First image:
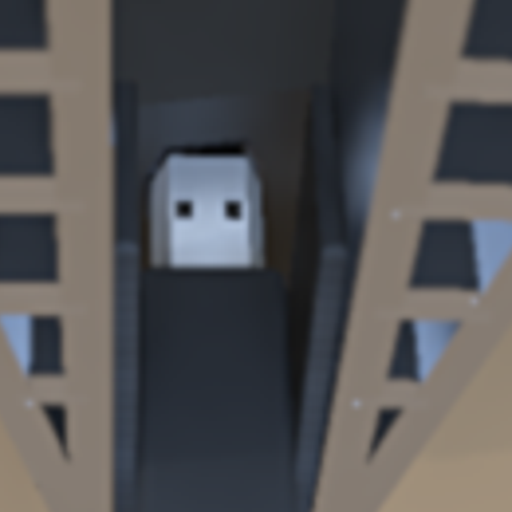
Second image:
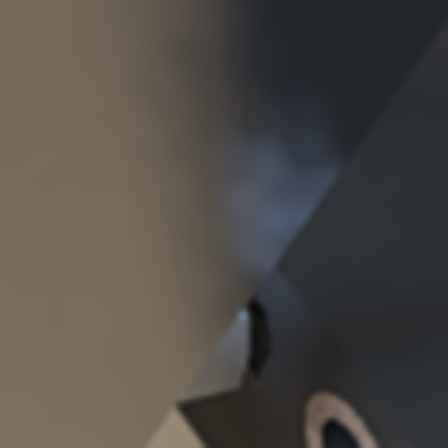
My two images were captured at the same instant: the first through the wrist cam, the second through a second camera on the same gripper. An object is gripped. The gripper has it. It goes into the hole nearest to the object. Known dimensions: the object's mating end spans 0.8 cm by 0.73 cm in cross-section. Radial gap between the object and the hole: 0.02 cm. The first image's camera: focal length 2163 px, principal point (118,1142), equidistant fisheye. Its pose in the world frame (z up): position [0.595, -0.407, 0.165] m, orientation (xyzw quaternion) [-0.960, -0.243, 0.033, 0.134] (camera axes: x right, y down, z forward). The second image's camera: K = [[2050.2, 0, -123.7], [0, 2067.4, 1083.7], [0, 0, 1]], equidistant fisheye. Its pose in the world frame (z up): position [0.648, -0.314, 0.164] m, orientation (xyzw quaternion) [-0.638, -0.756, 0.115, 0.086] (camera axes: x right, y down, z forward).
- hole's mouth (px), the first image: (203,179)
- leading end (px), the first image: (205,186)
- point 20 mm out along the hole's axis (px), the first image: (256,385)
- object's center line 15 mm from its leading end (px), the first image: (210,338)
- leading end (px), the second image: (228,318)
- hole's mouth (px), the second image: (237,314)
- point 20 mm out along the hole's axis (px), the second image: (11,411)
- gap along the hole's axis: 0.8 mm
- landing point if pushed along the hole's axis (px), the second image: (237,314)
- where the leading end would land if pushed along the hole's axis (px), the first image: (203,178)
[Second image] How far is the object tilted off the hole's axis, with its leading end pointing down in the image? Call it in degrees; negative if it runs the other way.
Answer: 9
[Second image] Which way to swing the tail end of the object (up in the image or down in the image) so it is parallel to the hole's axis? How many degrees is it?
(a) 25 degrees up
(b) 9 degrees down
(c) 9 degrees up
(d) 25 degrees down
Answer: b
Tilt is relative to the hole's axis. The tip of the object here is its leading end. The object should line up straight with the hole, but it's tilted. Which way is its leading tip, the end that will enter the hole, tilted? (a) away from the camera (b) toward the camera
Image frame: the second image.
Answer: b
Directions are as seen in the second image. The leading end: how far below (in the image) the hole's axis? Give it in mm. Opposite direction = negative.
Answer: 0.0
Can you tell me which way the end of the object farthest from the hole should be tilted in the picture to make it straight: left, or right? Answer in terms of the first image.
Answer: Right
